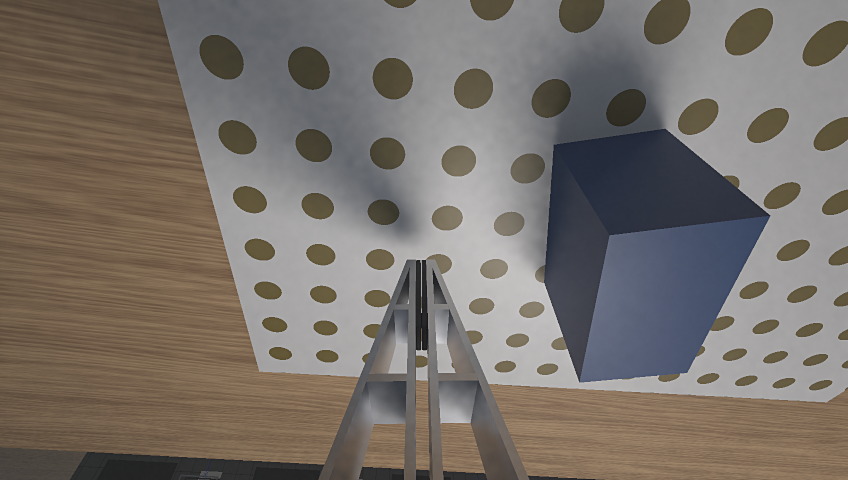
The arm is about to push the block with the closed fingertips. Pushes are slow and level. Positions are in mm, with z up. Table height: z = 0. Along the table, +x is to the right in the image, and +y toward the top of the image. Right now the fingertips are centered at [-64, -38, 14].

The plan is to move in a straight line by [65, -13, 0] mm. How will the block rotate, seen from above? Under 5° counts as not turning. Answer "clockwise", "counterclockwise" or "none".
counterclockwise

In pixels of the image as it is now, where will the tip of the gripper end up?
[582, 292]

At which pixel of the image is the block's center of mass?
[621, 259]

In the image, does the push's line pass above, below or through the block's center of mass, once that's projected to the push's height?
Below it

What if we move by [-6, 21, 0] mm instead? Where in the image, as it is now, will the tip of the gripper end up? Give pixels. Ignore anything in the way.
[404, 228]

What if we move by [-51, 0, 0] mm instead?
[285, 273]
